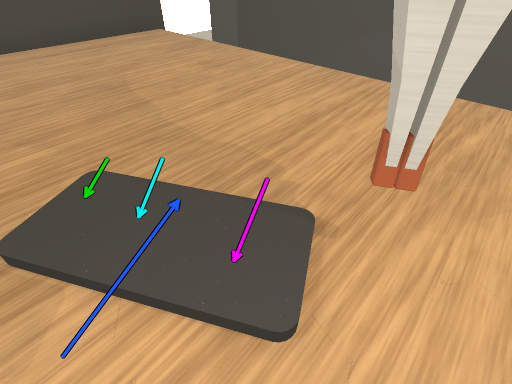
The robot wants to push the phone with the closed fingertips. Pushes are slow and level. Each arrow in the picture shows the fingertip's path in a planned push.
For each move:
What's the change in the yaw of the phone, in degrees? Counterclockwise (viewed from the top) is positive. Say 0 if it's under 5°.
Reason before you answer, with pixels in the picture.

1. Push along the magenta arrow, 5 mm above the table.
Center of mass: (166, 234)
Path: (267, 179) to (234, 260)
Looking along the push, its line passes 41 mm left of the center of mass.
Pushing on the left turns it clockwise.
Answer: -27
